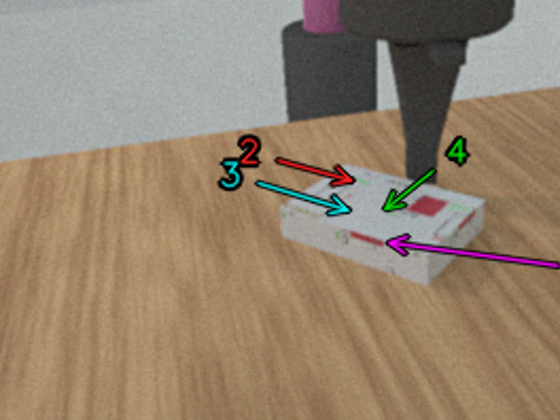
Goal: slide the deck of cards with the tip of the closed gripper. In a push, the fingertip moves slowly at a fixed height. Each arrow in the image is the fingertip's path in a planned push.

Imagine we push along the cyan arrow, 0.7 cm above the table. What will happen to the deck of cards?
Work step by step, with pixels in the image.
The push goes from (258, 183) to (347, 210).
In the image, it goes mostly right.
The center of mass is at (381, 218).
The push's line passes through the center of mass.
Pushing right, through the center of mass, slides it with almost no turn.
Answer: It slides along with almost no turn.
